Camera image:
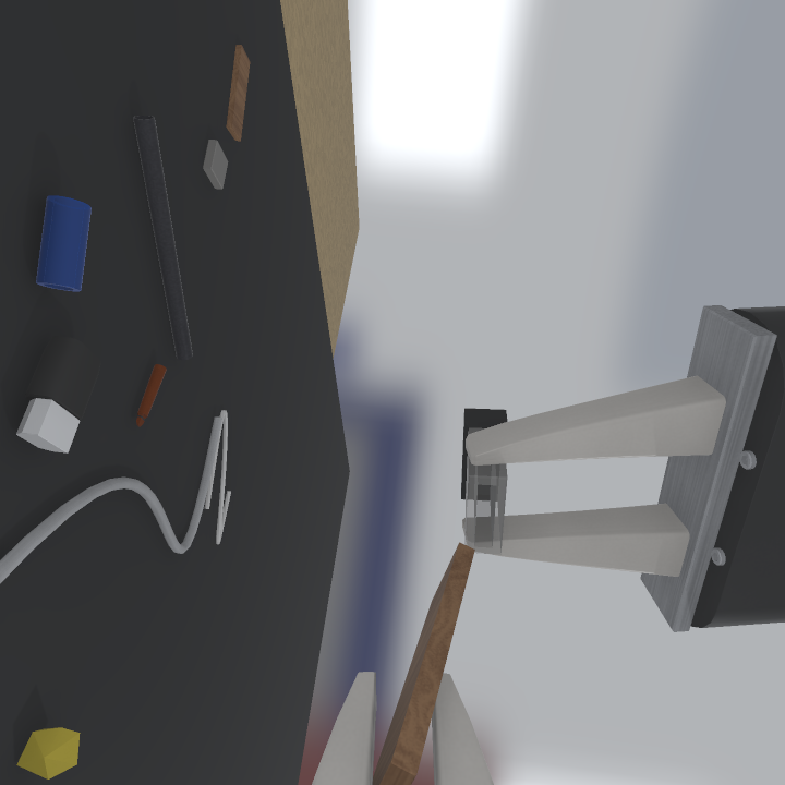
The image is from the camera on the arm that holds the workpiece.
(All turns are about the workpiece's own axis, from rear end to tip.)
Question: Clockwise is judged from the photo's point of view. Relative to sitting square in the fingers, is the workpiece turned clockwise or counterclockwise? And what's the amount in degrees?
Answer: Clockwise, 19 deg
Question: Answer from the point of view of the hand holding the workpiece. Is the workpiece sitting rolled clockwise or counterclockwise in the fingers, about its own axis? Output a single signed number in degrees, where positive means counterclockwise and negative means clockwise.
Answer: -19
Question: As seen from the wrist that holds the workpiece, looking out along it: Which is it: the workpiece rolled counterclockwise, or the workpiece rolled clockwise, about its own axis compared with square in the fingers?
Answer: Clockwise
